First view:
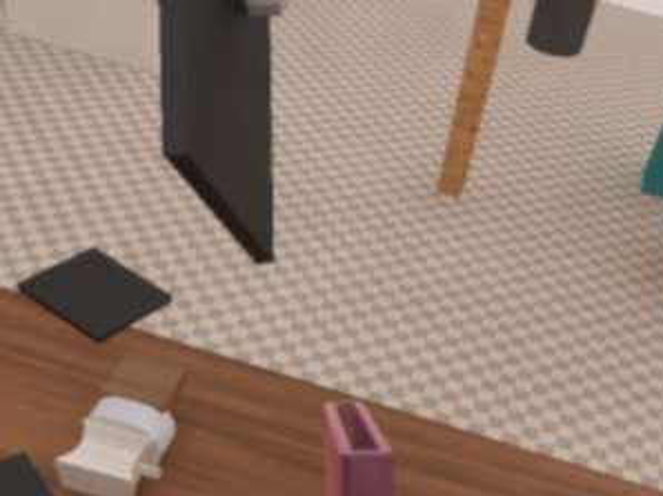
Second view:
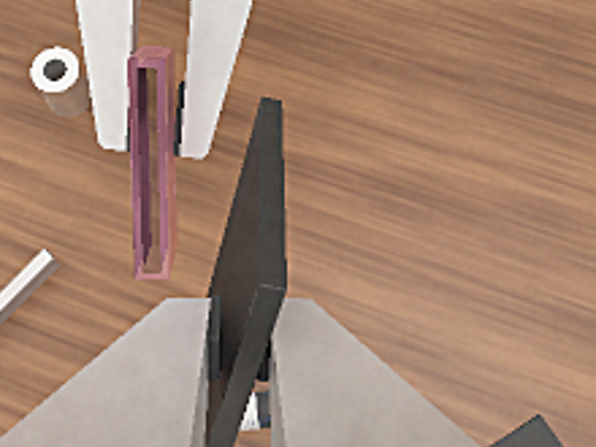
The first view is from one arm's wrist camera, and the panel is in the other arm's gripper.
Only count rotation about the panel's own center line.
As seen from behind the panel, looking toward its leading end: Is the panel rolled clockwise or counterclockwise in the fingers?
clockwise
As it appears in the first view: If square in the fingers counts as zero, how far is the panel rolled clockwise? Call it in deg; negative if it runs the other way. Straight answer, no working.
-13.0
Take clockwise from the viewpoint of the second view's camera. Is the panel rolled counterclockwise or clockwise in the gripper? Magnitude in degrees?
clockwise, 13.0°
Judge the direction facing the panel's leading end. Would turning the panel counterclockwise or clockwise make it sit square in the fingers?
clockwise
